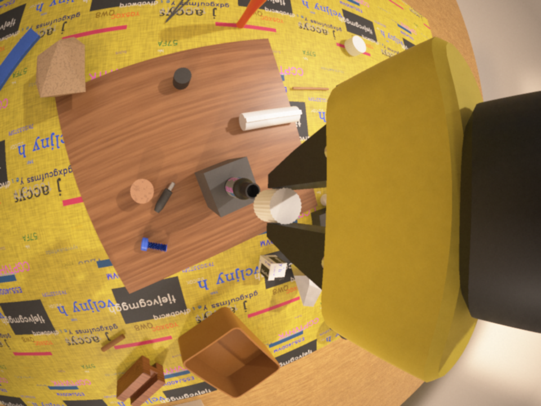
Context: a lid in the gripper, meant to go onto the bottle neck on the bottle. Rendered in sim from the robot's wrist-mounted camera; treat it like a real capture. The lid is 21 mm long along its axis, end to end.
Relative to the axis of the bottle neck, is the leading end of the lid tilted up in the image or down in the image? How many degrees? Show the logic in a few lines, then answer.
Leading end at x=268, y=205
20 mm back along its center line: x=285, y=206
If it were straight, that would be at x=285, y=211
The difference has a component of 4.9 px up in the image
At about 1.98 px/mm, that's 4.9 / 1.98 = 2.5 mm
Its rear end leans asin(2.5 / 20) = 7° that way, so its leading end points down in the image
Final answer: 7° down
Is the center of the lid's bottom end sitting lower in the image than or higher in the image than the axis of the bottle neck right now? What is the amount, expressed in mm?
6.6 mm lower
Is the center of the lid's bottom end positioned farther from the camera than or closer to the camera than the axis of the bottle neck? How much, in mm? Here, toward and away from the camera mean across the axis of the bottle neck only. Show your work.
Leading end at x=268, y=205, bottle neck at x=253, y=191
Gap along the axis ≈ 46.1 mm
Pushed straight on, it lands at x=242, y=197
Its miss has a component of 8.9 px closer to the camera
Scale that way ≈ 1.22 px/mm
Offset = 8.9 / 1.22 = 7.3 mm
Final answer: 7.3 mm closer
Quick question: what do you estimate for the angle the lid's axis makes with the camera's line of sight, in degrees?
25
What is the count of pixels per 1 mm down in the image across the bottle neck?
1.3
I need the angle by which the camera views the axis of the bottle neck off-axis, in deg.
22
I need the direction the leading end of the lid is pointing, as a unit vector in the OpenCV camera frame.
[-0.44, 0.00, 0.90]
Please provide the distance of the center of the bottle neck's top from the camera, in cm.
18.2 cm
